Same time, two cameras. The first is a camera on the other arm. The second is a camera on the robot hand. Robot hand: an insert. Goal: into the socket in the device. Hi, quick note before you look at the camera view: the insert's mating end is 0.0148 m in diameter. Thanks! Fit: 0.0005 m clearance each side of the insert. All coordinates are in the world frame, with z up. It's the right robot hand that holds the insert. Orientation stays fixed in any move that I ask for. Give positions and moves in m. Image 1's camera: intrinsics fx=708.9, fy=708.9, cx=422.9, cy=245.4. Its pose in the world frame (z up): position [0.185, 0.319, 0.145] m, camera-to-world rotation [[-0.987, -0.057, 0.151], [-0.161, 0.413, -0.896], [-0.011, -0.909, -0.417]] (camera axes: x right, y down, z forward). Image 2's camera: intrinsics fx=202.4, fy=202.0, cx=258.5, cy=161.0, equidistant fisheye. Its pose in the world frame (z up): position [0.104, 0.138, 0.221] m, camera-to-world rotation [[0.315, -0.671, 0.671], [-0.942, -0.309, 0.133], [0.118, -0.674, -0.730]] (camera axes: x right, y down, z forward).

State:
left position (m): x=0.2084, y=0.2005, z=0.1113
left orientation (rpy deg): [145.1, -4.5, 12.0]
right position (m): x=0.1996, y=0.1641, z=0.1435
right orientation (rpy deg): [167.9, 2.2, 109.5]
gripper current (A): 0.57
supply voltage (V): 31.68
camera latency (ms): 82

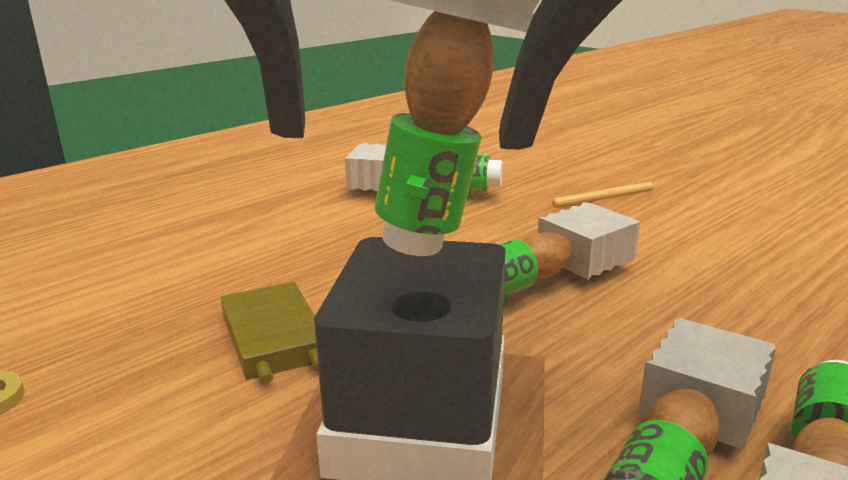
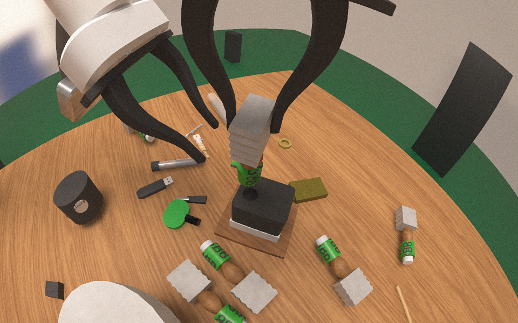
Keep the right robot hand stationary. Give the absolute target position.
x=0.1996, y=0.1641, z=0.1435
